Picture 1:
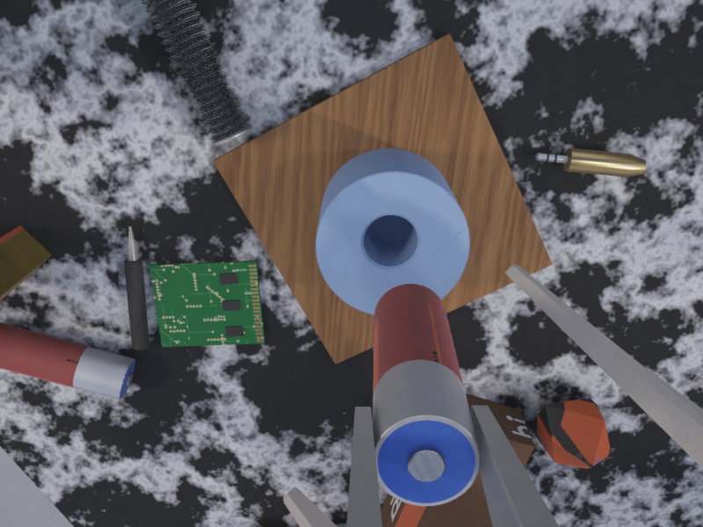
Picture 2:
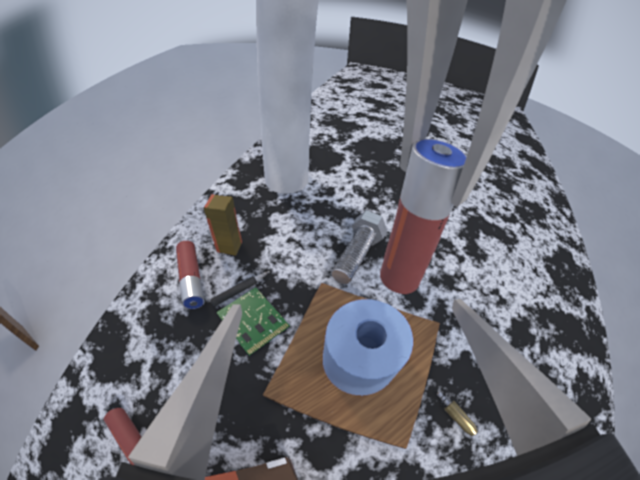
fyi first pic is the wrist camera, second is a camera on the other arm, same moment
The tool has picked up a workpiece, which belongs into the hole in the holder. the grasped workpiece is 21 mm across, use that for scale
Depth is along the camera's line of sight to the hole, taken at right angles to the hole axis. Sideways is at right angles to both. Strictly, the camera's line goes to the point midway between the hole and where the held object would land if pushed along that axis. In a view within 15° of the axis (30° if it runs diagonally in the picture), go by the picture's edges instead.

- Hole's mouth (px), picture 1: (390, 242)
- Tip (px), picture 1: (409, 316)
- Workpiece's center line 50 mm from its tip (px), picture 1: (420, 407)
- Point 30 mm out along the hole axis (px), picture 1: (395, 270)
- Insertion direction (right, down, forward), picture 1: [0.01, -0.36, 0.93]
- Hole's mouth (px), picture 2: (371, 333)
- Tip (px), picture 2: (400, 277)
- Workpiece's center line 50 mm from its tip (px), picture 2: (428, 196)
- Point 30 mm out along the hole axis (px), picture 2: (380, 312)
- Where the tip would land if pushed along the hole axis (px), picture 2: (374, 335)
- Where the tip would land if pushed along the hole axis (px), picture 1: (396, 240)
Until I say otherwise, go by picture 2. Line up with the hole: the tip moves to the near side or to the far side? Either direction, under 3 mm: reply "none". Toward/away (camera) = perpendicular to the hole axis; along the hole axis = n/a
none
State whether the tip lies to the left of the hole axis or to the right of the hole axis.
Right
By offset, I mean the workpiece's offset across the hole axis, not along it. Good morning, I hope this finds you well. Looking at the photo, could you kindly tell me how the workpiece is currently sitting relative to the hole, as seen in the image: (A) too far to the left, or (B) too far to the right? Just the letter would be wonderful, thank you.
B
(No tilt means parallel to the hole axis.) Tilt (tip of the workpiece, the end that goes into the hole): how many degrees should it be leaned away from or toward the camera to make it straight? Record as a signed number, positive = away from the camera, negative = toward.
2°
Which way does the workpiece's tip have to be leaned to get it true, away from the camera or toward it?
Away
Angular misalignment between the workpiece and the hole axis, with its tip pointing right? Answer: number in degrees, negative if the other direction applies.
+1
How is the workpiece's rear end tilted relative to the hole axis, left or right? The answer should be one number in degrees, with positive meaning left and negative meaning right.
+1
